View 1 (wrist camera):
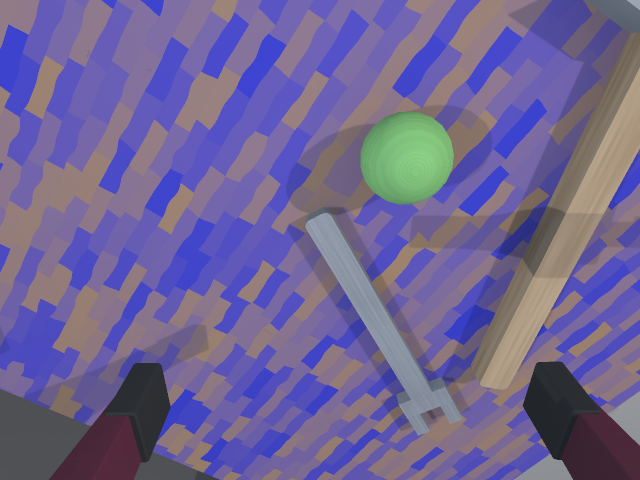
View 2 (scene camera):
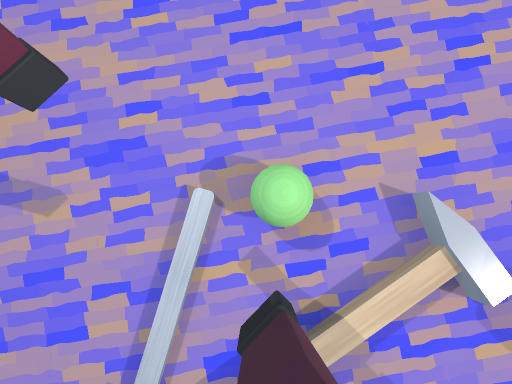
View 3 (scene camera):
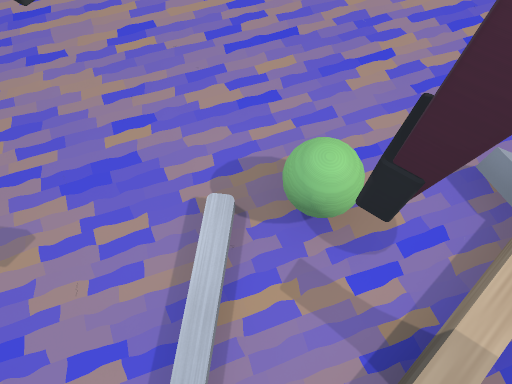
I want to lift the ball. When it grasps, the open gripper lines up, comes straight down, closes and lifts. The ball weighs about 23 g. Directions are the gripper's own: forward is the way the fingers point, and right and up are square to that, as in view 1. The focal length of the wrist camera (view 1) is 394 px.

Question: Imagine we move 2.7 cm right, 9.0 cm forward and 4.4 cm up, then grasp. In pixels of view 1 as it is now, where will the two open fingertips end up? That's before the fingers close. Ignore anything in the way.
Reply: (277, 163) and (512, 163)

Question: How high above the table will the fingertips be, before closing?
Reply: 2.4 cm

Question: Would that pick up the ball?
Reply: Yes
